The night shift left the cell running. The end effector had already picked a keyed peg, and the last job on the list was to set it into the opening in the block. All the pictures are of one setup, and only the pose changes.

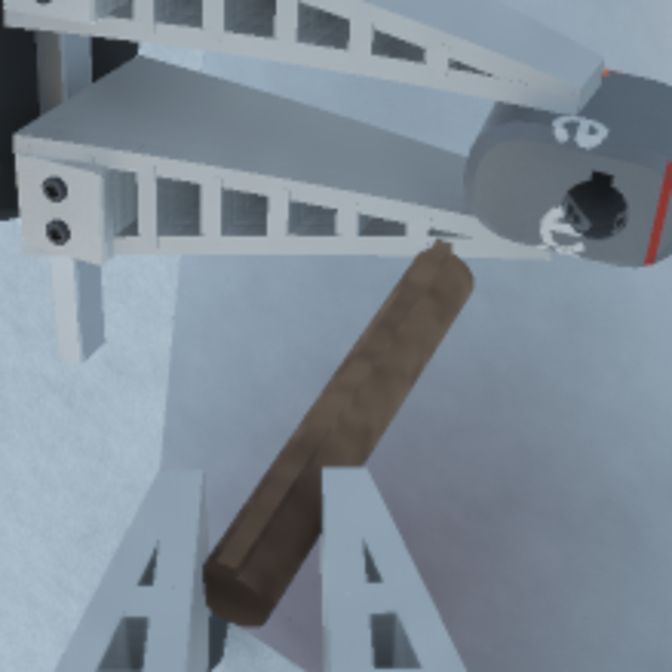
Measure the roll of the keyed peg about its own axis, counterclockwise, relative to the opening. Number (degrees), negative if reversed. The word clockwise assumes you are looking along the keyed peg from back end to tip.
1
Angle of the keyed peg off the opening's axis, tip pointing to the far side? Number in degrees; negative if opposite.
-10
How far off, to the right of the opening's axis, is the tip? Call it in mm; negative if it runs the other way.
-15.1
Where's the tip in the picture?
(442, 276)
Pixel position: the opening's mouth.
(595, 210)
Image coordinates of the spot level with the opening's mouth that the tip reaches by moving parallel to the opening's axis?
(483, 190)

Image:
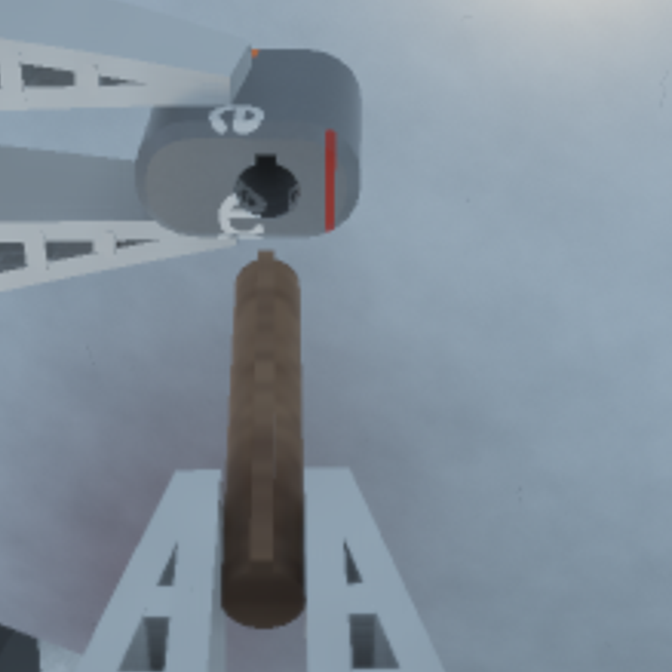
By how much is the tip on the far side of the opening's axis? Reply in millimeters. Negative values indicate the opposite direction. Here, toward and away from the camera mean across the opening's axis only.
1.6
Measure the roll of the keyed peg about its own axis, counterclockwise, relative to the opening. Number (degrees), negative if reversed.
0
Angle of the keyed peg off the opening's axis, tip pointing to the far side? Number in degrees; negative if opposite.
0
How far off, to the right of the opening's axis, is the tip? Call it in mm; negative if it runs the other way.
1.6
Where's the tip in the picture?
(267, 285)
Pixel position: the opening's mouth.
(267, 191)
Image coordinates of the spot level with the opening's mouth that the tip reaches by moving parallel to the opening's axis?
(277, 202)
